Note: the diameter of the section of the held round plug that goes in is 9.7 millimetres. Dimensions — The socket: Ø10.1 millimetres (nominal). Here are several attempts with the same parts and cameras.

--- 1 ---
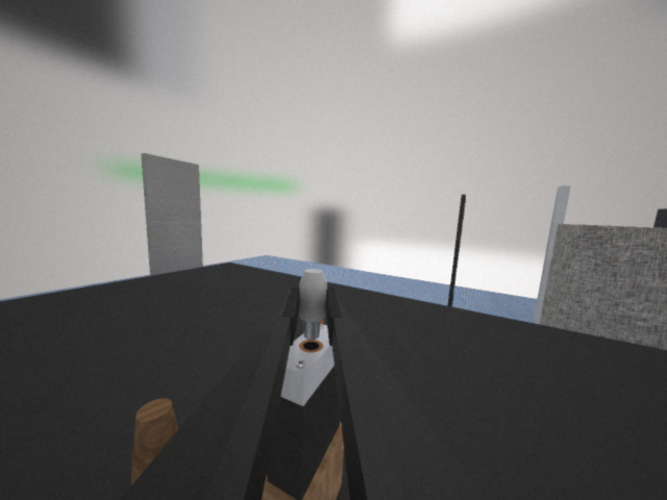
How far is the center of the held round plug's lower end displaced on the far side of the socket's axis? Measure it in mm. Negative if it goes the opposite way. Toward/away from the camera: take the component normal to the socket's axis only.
0.0

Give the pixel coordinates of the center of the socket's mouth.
[311, 345]

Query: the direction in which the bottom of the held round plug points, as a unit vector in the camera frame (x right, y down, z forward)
[-0.04, 0.99, 0.15]

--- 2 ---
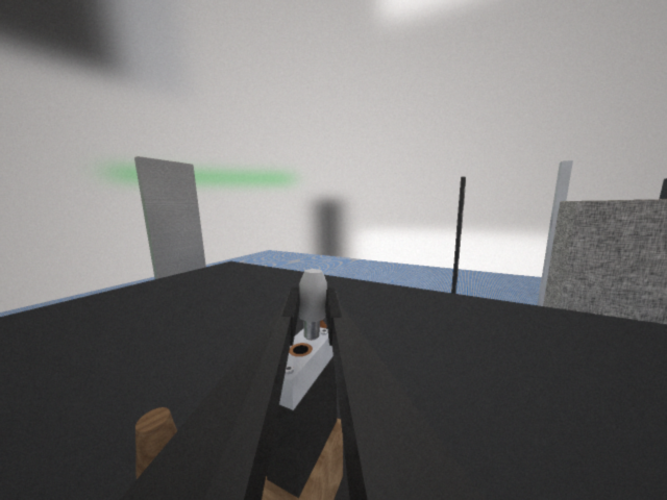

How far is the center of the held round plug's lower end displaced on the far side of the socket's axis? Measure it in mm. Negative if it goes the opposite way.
-3.0

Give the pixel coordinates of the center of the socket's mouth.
[300, 349]

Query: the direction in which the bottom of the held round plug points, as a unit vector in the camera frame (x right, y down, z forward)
[-0.04, 0.99, 0.15]

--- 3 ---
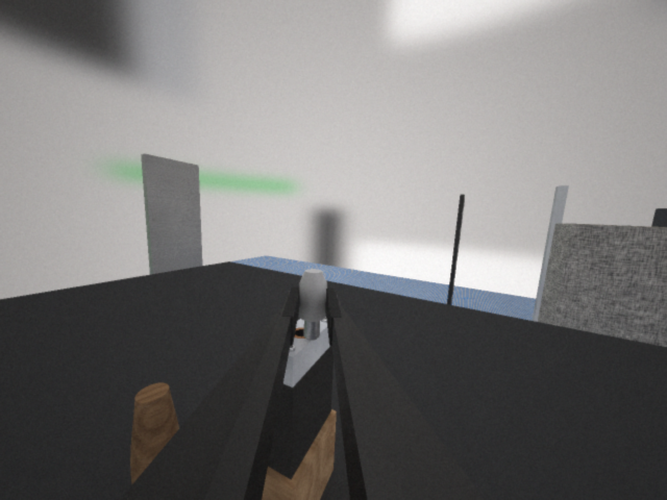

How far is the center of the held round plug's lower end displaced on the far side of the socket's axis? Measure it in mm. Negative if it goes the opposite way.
-9.0

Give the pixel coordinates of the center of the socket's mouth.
[301, 332]

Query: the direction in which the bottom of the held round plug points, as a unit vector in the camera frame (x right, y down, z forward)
[-0.04, 0.99, 0.15]

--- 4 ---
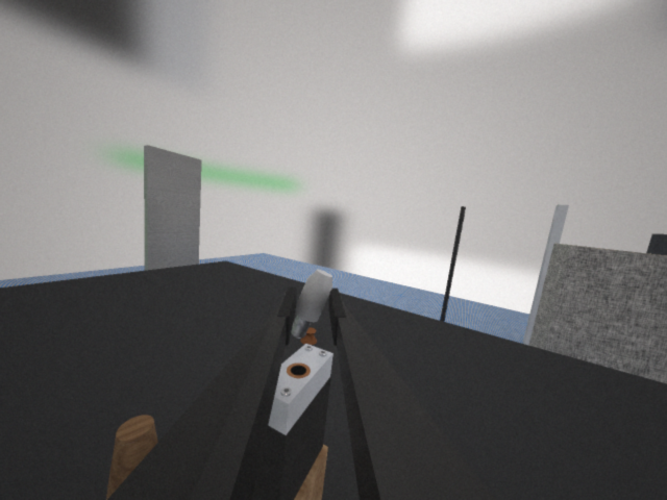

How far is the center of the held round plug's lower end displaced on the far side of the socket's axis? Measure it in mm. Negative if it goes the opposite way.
1.7

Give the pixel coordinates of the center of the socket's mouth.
[298, 370]

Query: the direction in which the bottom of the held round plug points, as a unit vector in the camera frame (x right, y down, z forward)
[-0.41, 0.91, 0.10]
